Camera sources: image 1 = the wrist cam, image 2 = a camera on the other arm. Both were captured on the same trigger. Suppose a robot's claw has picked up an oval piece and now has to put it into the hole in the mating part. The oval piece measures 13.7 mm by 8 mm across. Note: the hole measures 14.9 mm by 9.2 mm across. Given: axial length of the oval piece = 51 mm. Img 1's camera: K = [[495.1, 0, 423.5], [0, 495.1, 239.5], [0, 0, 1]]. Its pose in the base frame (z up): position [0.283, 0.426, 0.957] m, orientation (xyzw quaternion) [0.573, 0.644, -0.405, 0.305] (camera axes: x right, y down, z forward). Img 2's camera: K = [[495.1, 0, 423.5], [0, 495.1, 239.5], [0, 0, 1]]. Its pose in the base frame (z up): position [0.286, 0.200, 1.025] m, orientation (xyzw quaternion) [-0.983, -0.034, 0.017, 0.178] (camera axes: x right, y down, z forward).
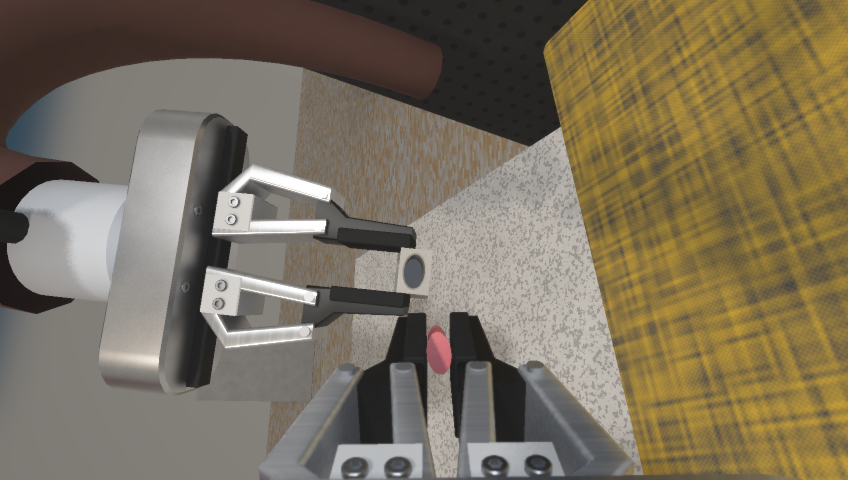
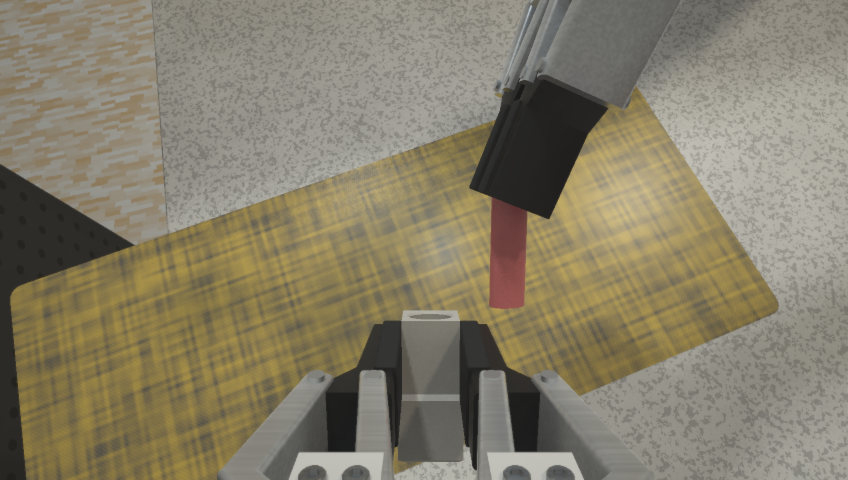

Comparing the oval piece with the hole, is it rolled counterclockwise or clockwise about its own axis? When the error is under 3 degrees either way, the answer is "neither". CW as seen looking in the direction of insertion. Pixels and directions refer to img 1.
counterclockwise
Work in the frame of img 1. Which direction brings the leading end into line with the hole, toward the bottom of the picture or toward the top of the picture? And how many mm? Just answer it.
30.0 mm up
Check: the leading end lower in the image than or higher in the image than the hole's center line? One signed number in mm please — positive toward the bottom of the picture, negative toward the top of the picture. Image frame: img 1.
30.0
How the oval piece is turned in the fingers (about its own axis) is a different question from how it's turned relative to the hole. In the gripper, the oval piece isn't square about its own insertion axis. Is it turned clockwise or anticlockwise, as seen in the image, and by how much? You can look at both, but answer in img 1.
anticlockwise, 5°
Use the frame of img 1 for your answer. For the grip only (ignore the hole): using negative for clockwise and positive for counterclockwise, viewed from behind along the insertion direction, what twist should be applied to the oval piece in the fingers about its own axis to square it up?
-5°
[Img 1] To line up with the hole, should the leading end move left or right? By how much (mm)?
9.7 mm left
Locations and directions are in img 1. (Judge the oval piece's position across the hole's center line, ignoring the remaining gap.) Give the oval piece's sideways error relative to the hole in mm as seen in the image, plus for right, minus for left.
+9.7 mm
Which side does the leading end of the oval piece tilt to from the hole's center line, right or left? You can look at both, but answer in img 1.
right
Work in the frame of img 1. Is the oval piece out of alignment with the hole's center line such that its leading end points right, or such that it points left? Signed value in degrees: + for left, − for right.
-4
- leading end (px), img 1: (437, 341)
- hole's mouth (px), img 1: (414, 271)
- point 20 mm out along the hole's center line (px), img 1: (416, 268)
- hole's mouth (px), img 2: (430, 315)
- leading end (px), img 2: (506, 305)
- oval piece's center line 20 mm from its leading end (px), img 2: (508, 253)
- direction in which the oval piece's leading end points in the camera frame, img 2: [0.00, 0.98, 0.18]
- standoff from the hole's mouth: 0.4 mm
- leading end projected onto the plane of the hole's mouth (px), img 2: (506, 306)
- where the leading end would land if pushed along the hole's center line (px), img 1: (437, 341)
